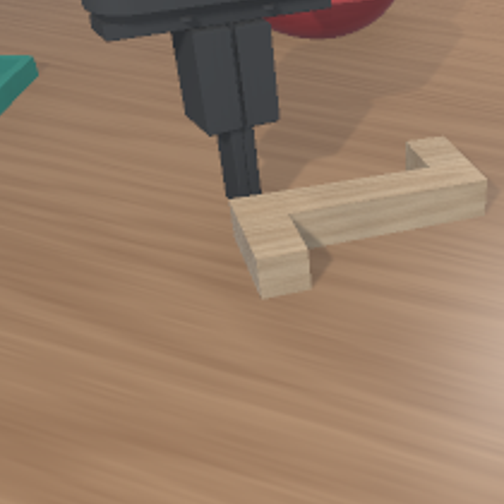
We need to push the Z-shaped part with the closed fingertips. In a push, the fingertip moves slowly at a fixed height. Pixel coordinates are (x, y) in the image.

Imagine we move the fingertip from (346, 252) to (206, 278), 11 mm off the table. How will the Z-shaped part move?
It slides, and turns clockwise by about 15° (seen from above).

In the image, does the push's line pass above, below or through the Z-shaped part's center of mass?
Below it

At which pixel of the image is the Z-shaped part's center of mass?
(363, 207)

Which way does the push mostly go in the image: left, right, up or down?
left
